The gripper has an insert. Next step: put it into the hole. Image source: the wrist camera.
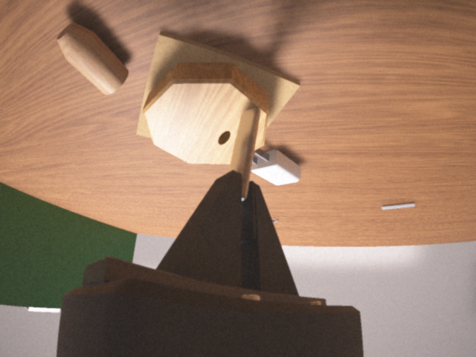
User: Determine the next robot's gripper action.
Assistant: Tilt the insert's rear end 9.0 deg right and 2.5 deg closer to the camera, pivoting on its tip. Twist it 22.6 deg counterclockwise, as seen from its rear end. Shift the insert 14 mm left and 21 mm farther from the camera. Then slide it straight in.
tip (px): (250, 112)
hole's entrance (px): (224, 138)
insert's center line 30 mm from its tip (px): (241, 160)
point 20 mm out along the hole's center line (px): (222, 166)
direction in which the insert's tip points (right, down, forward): [0.17, -0.85, 0.49]
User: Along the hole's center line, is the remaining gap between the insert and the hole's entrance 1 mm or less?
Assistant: yes
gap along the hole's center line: 1 mm
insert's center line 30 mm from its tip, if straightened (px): (252, 159)
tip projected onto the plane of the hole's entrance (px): (250, 111)
